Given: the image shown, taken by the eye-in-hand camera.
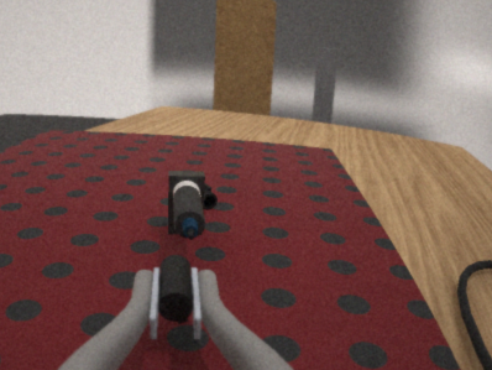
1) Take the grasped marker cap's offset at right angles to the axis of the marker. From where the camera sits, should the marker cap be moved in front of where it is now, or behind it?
in front

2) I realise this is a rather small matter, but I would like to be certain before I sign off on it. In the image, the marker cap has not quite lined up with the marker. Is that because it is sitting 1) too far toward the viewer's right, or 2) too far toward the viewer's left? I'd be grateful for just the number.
2
